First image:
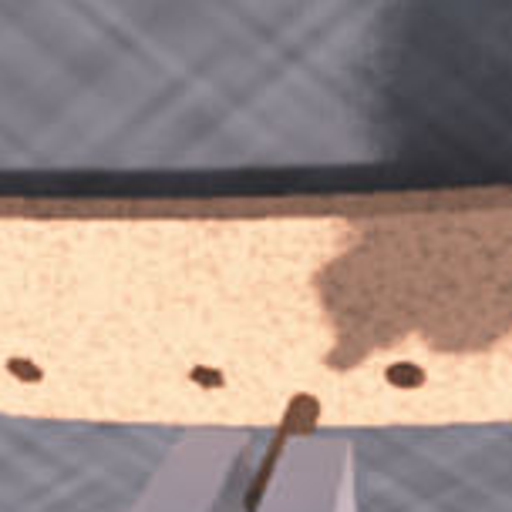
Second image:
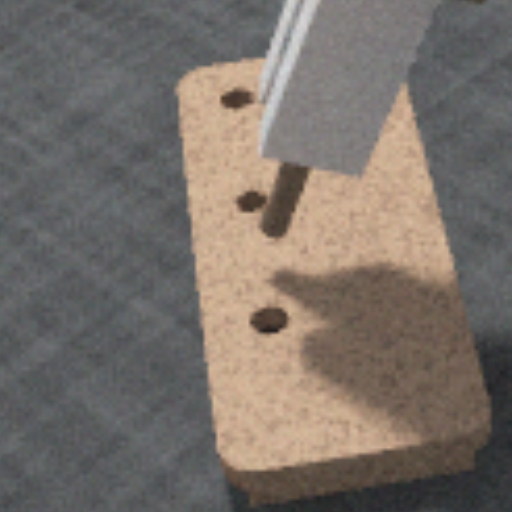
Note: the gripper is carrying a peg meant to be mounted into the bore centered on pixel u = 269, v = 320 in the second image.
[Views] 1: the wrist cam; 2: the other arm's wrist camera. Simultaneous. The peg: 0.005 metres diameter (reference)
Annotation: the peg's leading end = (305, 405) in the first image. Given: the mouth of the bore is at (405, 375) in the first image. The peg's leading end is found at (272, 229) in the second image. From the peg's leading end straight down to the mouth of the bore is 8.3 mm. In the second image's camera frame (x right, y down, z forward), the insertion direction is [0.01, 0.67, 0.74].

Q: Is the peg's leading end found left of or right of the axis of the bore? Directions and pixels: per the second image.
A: Right

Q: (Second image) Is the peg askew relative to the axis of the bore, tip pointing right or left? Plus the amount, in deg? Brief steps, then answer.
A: Tip at (272, 229)
10 mm back along its center line: (288, 187)
If it were straight, that would be at (265, 186)
The difference has a component of 22.0 px right
At about 5.98 px/mm, that's 22.0 / 5.98 = 3.7 mm
Its tail end leans asin(3.7 / 10) = 22° that way, so its tip points left
Answer: Left, 22 degrees

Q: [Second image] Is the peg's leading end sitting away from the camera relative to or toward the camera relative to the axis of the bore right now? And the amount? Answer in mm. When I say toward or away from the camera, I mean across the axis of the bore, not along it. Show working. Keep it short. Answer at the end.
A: The second image: tip at (272, 229), bore at (269, 320)
The first image: tip at (305, 405), bore at (405, 375)
Let g be the gap along the axis, d the offset away from the second image's camera, and s the offset to the right in the second image
s ≈ 2.8 mm
In the second image it looks 15.2 mm out along the axis: 0.7 g + 0.71 d = 15.2
In the first image it looks -13.4 mm across the axis (right is positive): -0.96 d - 0.27 s = -13.4
Solving: g = 8.4 mm, d = 13.2 mm
Answer: Away, 13.2 mm
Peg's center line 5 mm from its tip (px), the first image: (299, 421)
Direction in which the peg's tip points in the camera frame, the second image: [-0.36, 0.65, 0.67]
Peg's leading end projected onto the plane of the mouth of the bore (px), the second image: (277, 264)
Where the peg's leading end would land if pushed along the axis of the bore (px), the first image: (314, 365)

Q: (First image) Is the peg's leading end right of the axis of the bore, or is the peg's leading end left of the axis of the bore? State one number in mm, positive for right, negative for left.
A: -13.4

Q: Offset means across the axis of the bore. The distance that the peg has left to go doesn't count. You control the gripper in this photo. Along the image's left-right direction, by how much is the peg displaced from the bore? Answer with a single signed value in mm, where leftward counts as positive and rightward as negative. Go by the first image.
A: +13.4 mm
